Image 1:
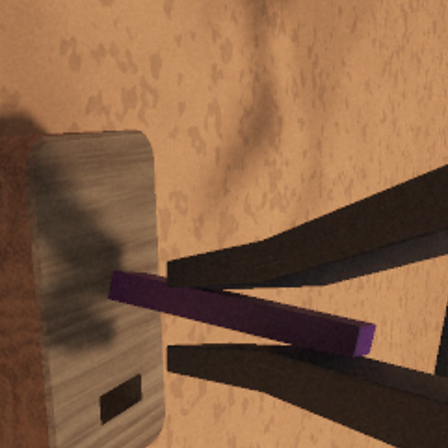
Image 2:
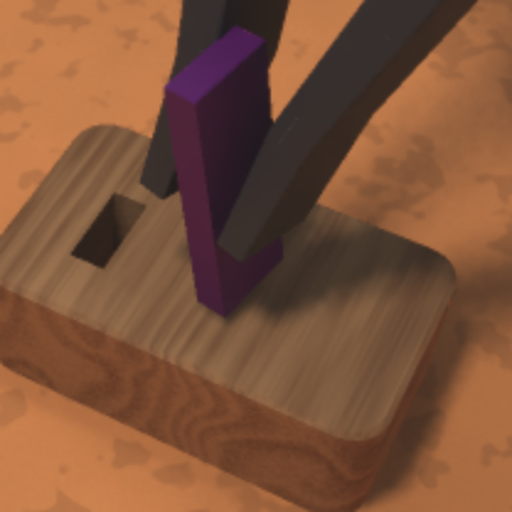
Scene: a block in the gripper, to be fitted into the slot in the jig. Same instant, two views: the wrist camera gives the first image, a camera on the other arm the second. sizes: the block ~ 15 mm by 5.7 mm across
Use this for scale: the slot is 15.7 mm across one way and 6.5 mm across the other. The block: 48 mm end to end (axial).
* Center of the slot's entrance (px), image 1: [121, 398]
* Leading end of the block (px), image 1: [127, 285]
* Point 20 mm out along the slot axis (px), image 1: [205, 414]
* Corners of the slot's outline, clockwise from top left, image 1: [99, 396], [140, 372], [142, 399], [101, 426]
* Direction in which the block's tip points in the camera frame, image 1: [-0.86, -0.22, 0.45]
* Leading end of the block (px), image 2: [240, 280]
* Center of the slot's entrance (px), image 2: [109, 229]
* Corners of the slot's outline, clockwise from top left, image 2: [114, 192], [147, 205], [103, 269], [69, 254]
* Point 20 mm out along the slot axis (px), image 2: [109, 148]
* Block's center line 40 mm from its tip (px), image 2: [219, 104]
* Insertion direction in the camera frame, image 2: [0.01, 0.63, 0.77]
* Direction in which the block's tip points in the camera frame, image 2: [0.16, 0.64, 0.75]
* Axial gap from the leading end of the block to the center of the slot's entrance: 3 mm
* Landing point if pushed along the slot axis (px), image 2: [239, 290]
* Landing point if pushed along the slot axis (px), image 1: [117, 284]
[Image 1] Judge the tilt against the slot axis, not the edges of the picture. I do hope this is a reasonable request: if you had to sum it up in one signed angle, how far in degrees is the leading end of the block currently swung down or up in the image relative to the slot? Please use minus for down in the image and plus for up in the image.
+6°
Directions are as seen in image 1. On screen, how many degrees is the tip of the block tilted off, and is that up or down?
6°, up
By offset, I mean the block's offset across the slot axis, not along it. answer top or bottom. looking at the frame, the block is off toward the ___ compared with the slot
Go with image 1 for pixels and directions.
top
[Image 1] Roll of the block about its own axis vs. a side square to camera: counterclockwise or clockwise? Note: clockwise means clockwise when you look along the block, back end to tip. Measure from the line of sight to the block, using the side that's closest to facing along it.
Counterclockwise
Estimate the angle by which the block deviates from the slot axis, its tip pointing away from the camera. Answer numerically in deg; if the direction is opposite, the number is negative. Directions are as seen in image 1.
-6
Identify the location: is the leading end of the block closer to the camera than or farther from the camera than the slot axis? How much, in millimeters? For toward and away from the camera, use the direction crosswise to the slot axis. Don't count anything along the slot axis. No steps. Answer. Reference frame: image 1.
Closer, 8 mm
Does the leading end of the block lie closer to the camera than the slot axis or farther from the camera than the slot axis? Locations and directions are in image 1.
Closer
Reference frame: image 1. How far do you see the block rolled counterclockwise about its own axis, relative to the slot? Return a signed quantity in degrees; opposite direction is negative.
-14
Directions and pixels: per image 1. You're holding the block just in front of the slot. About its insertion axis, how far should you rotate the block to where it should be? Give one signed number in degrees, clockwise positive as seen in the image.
-14°
